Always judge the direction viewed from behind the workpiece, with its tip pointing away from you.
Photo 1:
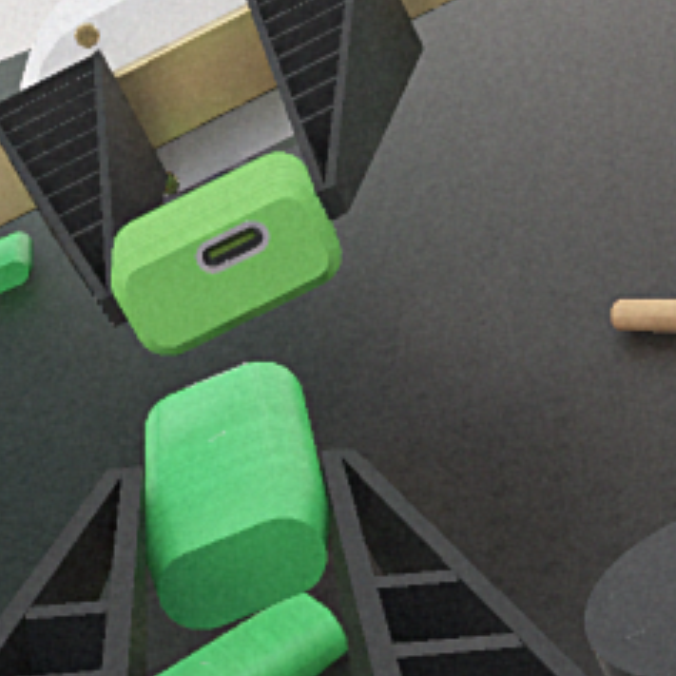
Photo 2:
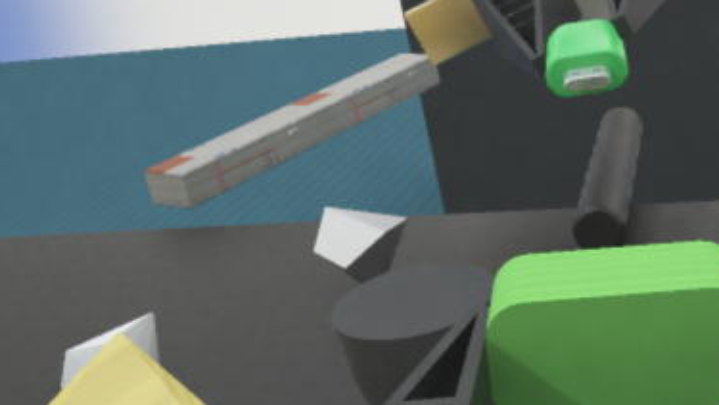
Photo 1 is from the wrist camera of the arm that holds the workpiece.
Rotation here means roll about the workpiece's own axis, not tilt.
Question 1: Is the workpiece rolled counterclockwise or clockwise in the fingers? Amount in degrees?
Counterclockwise, 18 deg

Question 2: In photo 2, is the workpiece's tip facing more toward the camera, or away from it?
Toward
